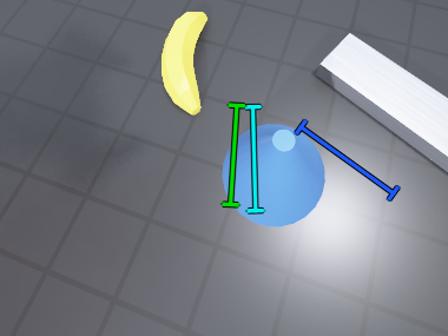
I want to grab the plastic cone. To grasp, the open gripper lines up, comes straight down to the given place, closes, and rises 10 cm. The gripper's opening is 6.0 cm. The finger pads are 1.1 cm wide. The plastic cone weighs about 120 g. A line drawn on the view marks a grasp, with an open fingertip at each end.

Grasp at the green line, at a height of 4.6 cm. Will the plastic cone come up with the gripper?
No.
